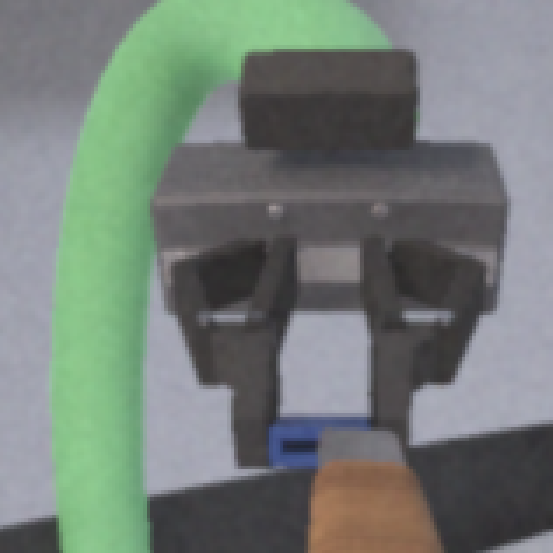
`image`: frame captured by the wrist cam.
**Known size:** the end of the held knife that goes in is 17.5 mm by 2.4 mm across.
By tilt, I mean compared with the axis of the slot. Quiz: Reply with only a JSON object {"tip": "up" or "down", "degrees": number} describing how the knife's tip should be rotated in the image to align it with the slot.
{"tip": "down", "degrees": 6}
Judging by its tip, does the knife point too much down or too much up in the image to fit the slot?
up
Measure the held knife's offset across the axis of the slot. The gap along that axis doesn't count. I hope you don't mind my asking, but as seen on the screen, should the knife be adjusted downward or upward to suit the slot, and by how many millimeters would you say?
Downward, 5.2 mm
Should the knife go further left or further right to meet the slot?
left
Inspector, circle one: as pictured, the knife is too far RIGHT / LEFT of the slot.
Right
